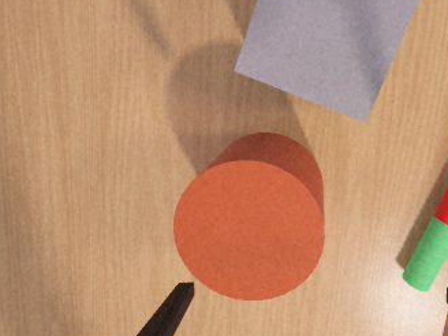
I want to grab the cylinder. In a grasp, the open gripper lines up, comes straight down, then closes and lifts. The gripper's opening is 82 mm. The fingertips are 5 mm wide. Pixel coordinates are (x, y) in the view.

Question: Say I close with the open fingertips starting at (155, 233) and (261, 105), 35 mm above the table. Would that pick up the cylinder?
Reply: No
